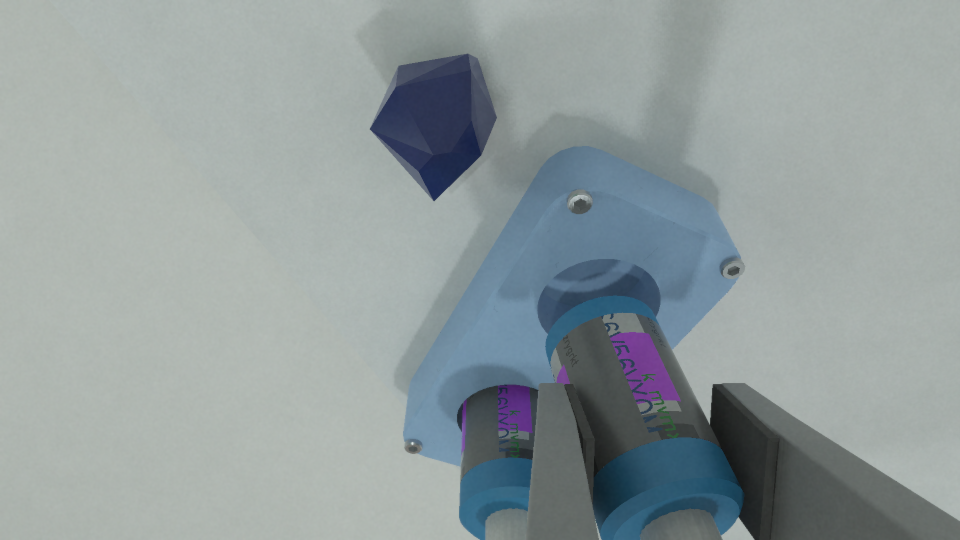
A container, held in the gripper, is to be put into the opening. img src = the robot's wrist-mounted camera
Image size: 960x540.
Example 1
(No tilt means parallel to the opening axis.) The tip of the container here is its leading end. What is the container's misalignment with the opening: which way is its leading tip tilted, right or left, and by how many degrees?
Left, 8 degrees
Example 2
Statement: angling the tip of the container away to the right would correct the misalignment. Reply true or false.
true
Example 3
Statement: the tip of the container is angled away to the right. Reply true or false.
false
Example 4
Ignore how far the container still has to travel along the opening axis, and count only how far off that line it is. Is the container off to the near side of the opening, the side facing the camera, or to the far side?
far
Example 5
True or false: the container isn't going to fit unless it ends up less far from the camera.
True
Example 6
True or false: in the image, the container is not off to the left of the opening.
False
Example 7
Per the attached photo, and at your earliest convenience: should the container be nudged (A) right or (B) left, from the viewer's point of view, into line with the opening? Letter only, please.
A
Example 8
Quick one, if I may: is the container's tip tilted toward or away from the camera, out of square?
Toward
